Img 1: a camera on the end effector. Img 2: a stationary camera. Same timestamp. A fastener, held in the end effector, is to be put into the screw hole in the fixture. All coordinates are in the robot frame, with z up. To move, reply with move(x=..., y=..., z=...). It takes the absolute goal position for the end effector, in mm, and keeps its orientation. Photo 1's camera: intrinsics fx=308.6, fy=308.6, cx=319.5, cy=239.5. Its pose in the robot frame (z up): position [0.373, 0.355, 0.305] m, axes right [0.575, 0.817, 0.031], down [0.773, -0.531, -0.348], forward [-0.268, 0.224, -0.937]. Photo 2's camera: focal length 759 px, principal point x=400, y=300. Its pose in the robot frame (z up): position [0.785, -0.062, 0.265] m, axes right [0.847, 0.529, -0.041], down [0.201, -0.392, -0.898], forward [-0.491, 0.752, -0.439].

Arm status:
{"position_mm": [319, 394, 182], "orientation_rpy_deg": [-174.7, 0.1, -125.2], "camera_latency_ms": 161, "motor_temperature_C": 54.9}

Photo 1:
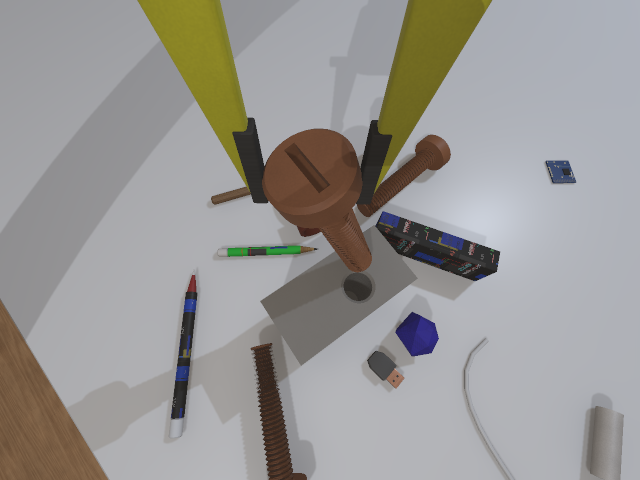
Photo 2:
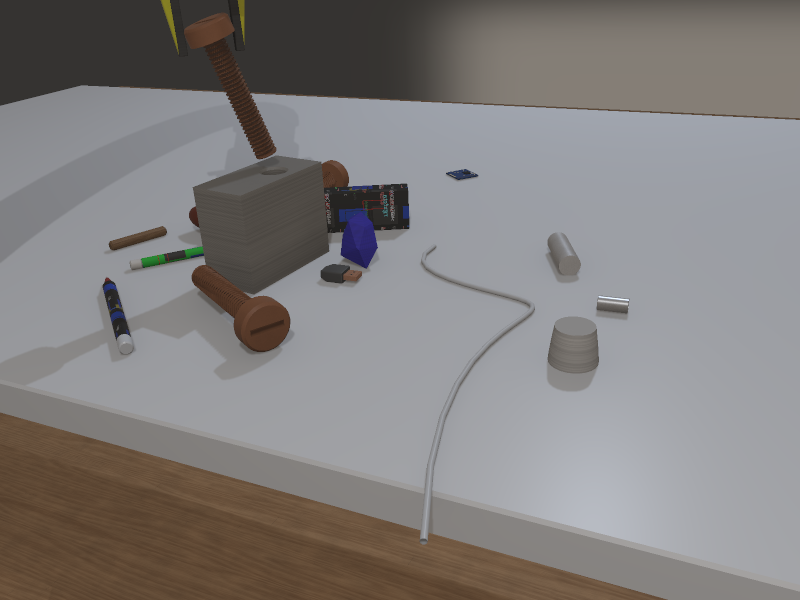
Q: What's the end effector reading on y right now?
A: 394 mm
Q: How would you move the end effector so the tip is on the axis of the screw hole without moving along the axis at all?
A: move(x=333, y=385, z=182)
